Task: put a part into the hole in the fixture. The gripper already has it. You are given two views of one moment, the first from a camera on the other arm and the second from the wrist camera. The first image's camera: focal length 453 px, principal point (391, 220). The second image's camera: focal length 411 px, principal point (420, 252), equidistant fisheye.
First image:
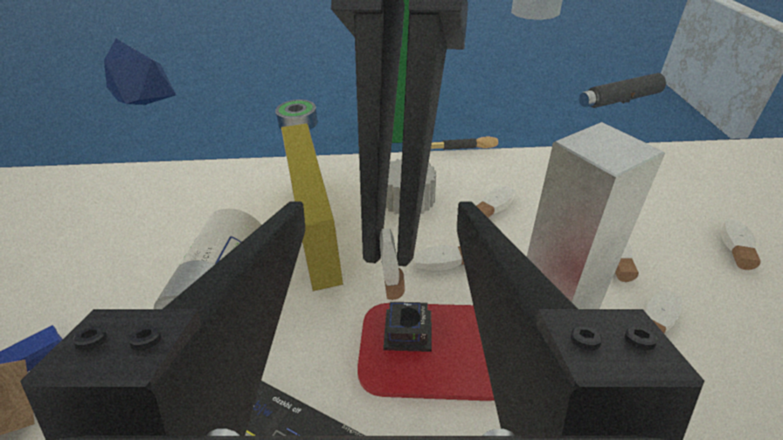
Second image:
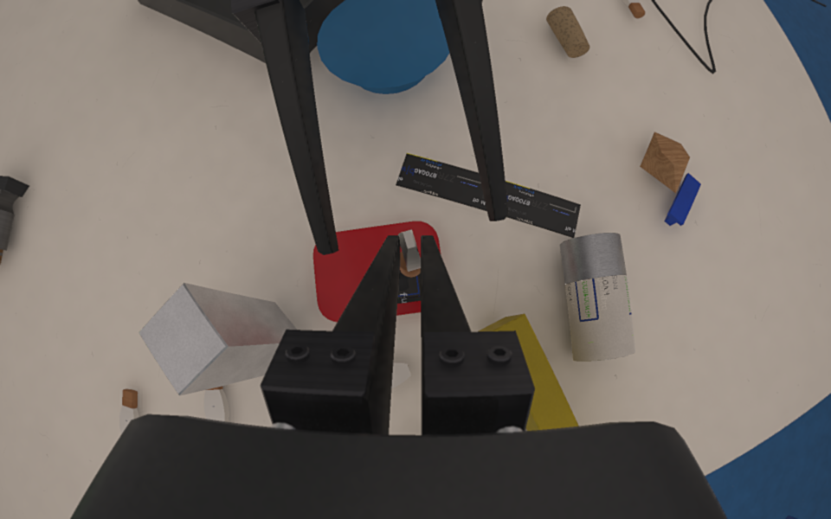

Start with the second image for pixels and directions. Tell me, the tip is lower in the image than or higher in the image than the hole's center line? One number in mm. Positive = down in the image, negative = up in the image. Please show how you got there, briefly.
Tip at (411, 265), hole at (400, 279)
Gap along the axis ≈ 21.5 mm
Pushed straight in, it lands at (412, 272)
Its miss has a component of 7.0 px up in the image
Scale that way ≈ 2.01 px/mm
Offset = 7.0 / 2.01 = 3.5 mm
Answer: -3.5

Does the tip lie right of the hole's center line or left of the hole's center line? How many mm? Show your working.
Tip at (411, 265), hole at (400, 279)
Gap along the axis ≈ 21.5 mm
Pushed straight in, it lands at (412, 272)
Its miss has a component of 12.0 px right
Scale that way ≈ 2.02 px/mm
Offset = 12.0 / 2.02 = 5.9 mm
Answer: right, 5.9 mm

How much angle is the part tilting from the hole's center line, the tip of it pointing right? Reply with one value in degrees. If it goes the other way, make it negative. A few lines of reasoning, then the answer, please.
Tip at (411, 265)
30 mm back along its center line: (409, 244)
If it were straight, that would be at (407, 253)
The difference has a component of 1.6 px right
At about 2.69 px/mm, that's 1.6 / 2.69 = 0.6 mm
Its back end leans asin(0.6 / 30) = 1° that way, so its tip points left
Answer: -1

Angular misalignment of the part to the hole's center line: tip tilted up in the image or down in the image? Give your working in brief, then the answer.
Tip at (411, 265)
30 mm back along its center line: (409, 244)
If it were straight, that would be at (407, 253)
The difference has a component of 9.2 px up in the image
At about 2.64 px/mm, that's 9.2 / 2.64 = 3.5 mm
Its back end leans asin(3.5 / 30) = 7° that way, so its tip points down in the image
Answer: down

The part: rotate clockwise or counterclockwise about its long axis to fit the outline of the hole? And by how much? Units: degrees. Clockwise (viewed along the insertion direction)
clockwise, 9°

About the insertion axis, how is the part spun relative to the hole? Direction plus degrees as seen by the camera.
CCW 9°
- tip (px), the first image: (392, 290)
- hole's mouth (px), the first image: (408, 317)
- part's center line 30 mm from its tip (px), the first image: (387, 244)
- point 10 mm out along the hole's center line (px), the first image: (408, 303)
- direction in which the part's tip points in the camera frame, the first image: [0.07, 0.69, 0.72]
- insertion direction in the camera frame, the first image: [0.03, 0.76, 0.64]
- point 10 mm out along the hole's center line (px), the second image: (399, 277)
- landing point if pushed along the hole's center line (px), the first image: (394, 321)

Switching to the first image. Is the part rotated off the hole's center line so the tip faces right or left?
right

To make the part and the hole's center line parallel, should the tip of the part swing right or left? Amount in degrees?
left, 2°
